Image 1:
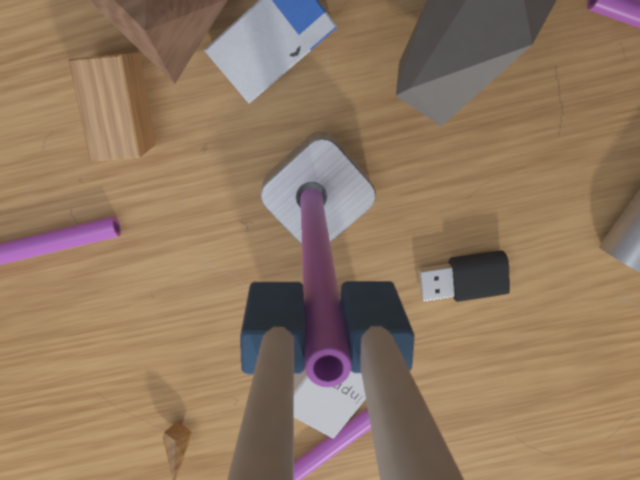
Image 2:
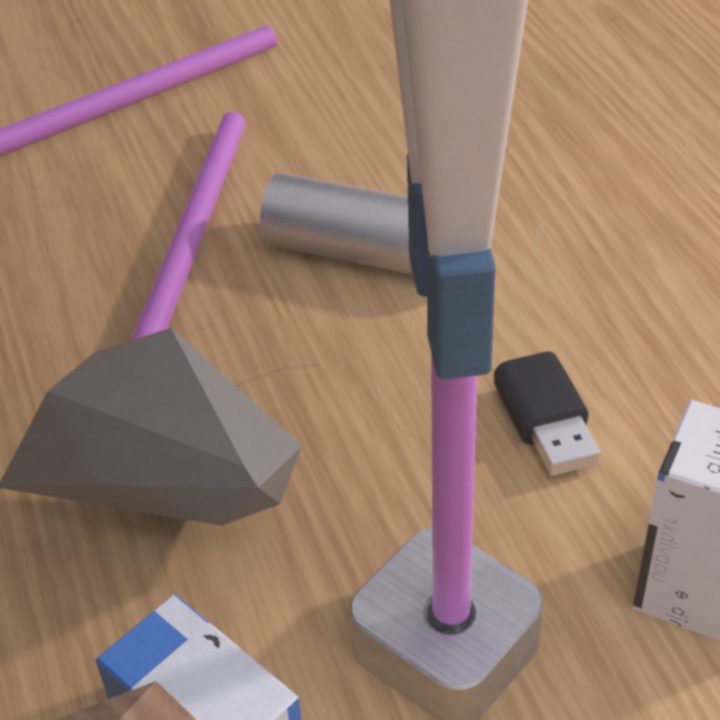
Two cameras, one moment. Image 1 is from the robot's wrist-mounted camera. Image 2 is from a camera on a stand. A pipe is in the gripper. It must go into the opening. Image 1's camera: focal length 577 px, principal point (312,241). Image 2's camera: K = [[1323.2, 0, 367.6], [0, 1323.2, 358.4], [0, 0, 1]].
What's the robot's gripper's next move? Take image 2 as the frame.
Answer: It's lined up and straight, so slide it straight in.
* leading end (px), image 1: (311,199)
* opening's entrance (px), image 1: (311,197)
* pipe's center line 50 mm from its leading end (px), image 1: (316,250)
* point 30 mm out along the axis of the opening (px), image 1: (314,224)
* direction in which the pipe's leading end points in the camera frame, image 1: [-0.03, -0.33, 0.94]
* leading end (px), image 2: (451,608)
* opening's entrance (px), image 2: (449,612)
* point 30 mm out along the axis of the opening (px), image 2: (451,519)
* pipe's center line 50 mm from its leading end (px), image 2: (453,445)
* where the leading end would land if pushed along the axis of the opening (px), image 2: (451,612)
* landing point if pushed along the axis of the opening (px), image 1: (311,198)
